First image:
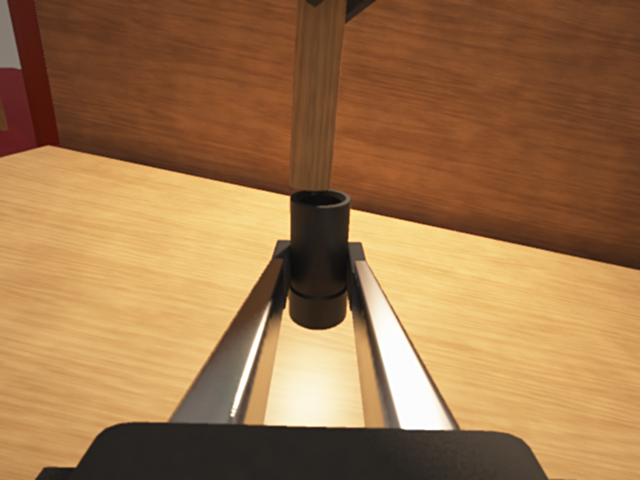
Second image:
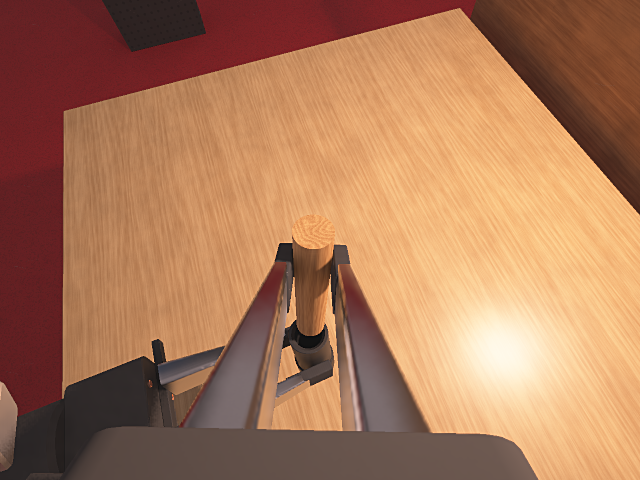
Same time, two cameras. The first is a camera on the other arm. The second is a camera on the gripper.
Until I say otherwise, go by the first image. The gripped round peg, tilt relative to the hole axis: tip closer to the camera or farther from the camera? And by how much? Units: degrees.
closer, 6°
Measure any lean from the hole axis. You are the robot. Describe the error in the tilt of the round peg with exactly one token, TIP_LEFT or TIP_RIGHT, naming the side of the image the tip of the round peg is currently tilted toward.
TIP_LEFT
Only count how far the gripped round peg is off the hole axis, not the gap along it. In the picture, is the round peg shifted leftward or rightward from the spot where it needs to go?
It's shifted leftward.
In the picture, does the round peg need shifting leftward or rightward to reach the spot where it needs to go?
It needs shifting rightward.
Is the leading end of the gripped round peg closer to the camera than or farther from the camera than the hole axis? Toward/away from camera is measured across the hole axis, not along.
farther
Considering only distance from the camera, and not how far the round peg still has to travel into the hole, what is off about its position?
It is too far from the camera
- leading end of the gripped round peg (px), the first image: [309, 186]
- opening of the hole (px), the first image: [320, 197]
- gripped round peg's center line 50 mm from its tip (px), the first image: [317, 64]
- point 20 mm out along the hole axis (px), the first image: [321, 152]
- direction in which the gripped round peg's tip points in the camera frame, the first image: [-0.08, 0.93, 0.35]
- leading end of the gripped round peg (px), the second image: [310, 322]
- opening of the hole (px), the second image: [308, 333]
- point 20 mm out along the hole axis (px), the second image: [304, 322]
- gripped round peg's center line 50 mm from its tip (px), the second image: [311, 288]
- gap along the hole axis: 3.7 mm
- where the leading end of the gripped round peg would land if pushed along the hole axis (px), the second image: [311, 324]
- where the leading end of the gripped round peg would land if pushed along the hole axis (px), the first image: [309, 194]
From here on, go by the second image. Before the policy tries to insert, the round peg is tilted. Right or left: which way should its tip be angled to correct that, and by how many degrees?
Right, 6 degrees
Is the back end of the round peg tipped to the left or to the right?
right
